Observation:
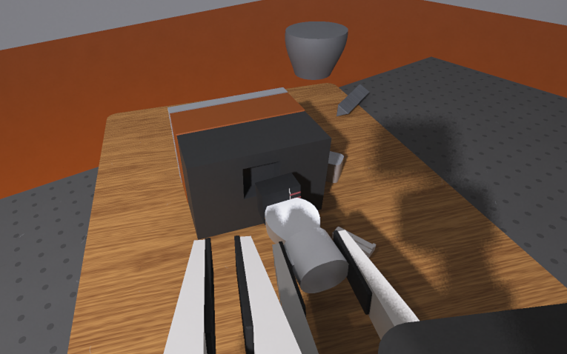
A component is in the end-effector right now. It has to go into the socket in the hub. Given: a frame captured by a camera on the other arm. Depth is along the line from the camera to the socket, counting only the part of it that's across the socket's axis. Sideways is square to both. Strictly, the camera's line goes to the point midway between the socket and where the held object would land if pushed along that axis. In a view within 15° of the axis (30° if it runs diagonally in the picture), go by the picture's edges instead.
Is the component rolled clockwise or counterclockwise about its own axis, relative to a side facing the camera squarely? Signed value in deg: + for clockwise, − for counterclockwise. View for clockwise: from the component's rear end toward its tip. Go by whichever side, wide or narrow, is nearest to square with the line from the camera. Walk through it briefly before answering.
Across its tip, its midline runs from (256, 196) to (290, 186)
Square to the camera, that would run from (258, 200) to (289, 182)
So it's rolled about 20° clockwise
So: 20
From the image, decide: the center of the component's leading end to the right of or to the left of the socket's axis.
Right
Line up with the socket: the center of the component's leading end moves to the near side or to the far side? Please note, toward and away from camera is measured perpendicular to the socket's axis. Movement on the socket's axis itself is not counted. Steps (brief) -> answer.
Tip at (273, 191), socket at (261, 180)
Gap along the axis ≈ 8.8 mm
Pushed straight in, it lands at (269, 183)
Its miss has a component of 6.5 px to the far side
Scale that way ≈ 1.03 px/mm
Offset = 6.5 / 1.03 = 6.3 mm
So: Near side
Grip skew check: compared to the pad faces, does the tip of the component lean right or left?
Left
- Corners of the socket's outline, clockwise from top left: (242, 169), (280, 160), (279, 190), (243, 199)
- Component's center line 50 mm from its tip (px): (306, 245)
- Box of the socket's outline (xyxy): [242, 160, 280, 199]
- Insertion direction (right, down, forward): [-0.26, -0.56, 0.79]
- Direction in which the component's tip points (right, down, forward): [-0.26, -0.53, 0.81]
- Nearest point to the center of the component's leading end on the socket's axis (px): (266, 188)
